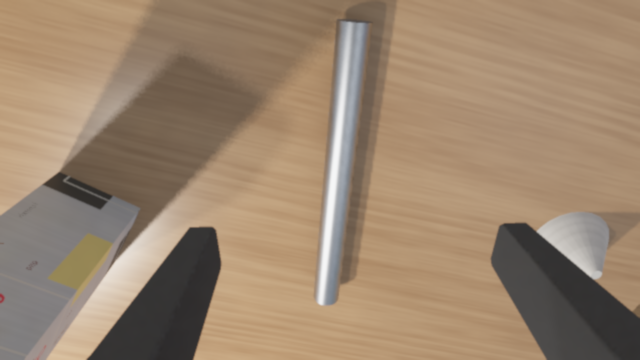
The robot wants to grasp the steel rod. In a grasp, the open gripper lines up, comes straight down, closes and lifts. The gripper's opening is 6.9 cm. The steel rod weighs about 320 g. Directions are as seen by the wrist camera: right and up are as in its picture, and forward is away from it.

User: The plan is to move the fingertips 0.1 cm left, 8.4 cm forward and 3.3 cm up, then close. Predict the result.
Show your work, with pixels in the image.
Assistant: Open fingertips: [264, 145] and [410, 143]
Their height above the table: 3.6 cm
Way in: clear.
Between the pads: nothing. They close 1.8 cm short of it.
Answer: The fingers miss it, and close on air.

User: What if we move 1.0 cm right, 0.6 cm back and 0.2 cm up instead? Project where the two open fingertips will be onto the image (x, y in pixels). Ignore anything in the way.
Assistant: [255, 242] and [548, 239]

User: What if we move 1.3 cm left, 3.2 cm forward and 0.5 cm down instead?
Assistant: [206, 244] and [412, 241]

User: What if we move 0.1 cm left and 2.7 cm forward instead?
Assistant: [237, 231] and [451, 228]

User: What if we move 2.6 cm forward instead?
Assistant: [240, 232] and [457, 229]

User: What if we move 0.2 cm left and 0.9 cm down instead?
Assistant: [209, 280] and [484, 276]

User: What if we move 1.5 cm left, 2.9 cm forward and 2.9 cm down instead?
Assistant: [196, 320] and [407, 317]
